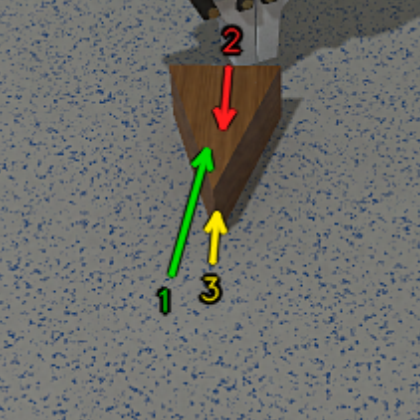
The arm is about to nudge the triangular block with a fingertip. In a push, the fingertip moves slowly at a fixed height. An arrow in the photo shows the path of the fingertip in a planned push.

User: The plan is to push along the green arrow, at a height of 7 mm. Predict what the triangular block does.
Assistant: It slides, and turns counterclockwise by about 15° (seen from above).
